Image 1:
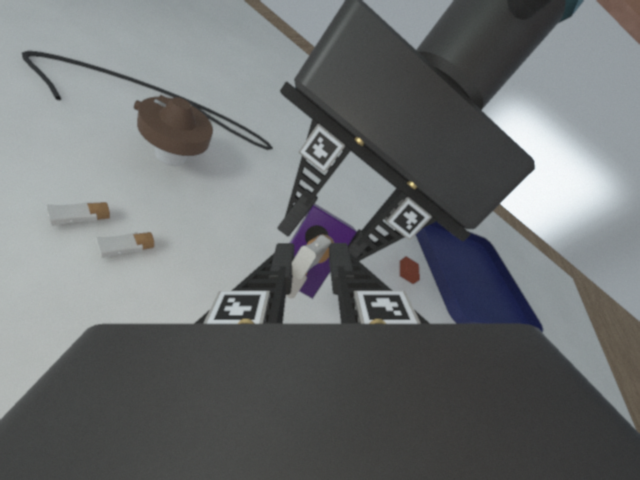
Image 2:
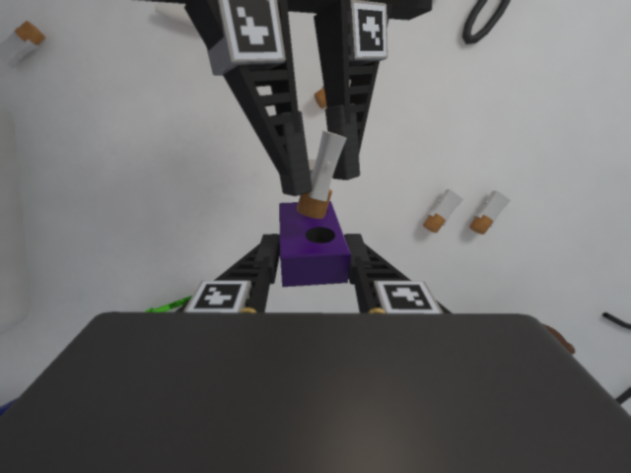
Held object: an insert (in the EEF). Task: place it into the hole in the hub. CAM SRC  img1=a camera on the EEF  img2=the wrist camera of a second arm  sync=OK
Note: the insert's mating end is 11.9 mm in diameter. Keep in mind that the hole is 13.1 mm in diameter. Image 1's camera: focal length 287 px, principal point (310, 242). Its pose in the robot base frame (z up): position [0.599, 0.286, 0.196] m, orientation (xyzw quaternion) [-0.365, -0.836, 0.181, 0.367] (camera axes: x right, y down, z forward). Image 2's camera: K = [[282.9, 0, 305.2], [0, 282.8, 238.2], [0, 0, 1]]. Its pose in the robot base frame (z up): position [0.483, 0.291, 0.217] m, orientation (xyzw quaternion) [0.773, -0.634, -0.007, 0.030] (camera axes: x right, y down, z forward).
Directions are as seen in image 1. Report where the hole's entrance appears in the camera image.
(316, 236)

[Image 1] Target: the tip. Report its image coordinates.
(324, 245)

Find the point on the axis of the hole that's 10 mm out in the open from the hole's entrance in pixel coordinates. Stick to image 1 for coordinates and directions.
(317, 241)

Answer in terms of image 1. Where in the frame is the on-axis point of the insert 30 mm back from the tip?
(303, 261)

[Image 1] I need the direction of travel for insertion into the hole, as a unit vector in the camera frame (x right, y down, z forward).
[0.01, -0.23, 0.97]

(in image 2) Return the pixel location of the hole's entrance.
(320, 234)

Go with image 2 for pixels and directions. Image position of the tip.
(310, 213)

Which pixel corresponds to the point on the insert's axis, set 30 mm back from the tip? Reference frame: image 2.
(333, 137)

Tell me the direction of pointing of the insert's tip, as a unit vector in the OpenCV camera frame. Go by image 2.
[-0.27, 0.89, 0.37]

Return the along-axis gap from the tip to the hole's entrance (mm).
11 mm

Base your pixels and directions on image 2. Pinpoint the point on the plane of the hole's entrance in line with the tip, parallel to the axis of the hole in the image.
(310, 235)

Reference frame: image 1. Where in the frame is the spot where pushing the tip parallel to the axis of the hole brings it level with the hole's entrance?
(323, 241)

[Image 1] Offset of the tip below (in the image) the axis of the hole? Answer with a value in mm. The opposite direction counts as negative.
2

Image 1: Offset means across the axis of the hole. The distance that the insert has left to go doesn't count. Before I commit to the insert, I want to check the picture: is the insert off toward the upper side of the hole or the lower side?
It's off toward the lower side in the picture.

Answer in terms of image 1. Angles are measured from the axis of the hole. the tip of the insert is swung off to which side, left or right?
right

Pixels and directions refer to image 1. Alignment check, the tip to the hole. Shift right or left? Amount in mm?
Left, 4 mm

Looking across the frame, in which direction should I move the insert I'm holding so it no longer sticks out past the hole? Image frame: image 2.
To the right.

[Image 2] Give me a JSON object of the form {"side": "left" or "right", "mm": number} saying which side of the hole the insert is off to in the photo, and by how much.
{"side": "left", "mm": 4}
